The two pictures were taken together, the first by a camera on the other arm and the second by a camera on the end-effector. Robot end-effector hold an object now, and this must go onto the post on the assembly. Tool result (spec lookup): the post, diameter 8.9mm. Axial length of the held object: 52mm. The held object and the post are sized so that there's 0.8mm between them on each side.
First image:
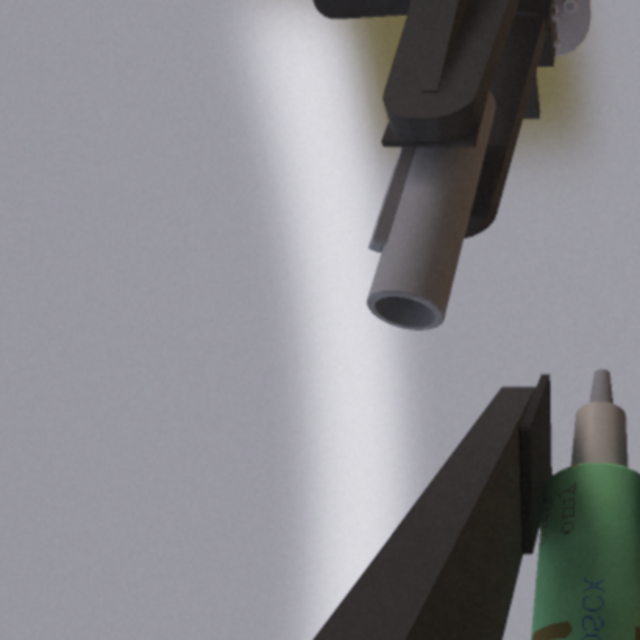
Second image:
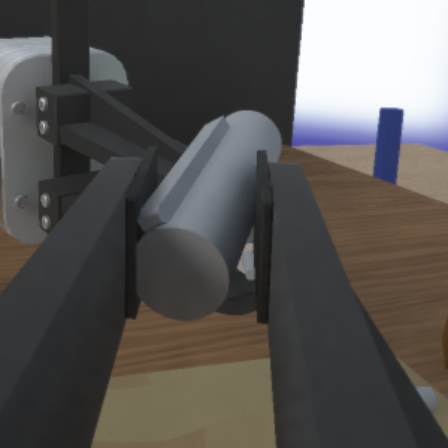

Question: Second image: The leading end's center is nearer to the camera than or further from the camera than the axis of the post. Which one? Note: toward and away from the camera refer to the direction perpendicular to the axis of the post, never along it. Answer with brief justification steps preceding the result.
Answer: The second image: leading end at (248, 141), post at (251, 274)
The first image: leading end at (405, 312), post at (602, 373)
Let g be the gap along the axis, d the offset away from the second image's camera, and s the offset to the right in the second image
s ≈ 0.8 mm
In the second image it looks -25.9 mm out along the axis: 0.44 g + 0.9 d = -25.9
In the first image it looks 9.6 mm out along the axis: 0.8 g - 0.02 d - 0.59 s = 9.6
Solving: g = 11.7 mm, d = -34.5 mm
So: Nearer
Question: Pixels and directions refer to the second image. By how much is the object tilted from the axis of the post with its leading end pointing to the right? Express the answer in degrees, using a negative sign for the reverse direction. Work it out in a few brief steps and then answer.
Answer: Leading end at (248, 141)
50 mm back along its center line: (182, 266)
If it were straight, that would be at (254, 245)
The difference has a component of 73.3 px to the left
At about 7.57 px/mm, that's 73.3 / 7.57 = 9.7 mm
Its tail end leans asin(9.7 / 50) = 11° that way, so its leading end points to the right
So: 11
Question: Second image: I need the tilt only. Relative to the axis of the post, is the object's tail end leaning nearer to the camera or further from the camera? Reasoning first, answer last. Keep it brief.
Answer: Leading end at (248, 141)
50 mm back along its center line: (182, 266)
If it were straight, that would be at (254, 245)
The difference has a component of 22.1 px further from the camera
At about 7.08 px/mm, that's 22.1 / 7.08 = 3.1 mm
Its tail end leans asin(3.1 / 50) = 4° that way, so its leading end points nearer to the camera
So: Further
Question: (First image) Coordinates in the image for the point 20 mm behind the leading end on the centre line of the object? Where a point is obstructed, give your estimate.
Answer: (430, 221)
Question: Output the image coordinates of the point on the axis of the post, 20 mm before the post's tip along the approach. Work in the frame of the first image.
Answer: (604, 285)
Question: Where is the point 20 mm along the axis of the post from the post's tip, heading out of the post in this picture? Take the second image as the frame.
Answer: (253, 320)
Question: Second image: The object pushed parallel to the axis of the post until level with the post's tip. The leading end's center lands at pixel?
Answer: (247, 127)
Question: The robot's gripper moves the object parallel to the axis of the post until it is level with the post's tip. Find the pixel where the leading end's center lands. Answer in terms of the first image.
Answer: (390, 365)
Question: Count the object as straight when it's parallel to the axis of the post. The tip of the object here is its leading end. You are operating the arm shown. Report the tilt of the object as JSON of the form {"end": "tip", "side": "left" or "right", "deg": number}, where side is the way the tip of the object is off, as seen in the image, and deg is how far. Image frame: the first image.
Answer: {"end": "tip", "side": "left", "deg": 2}
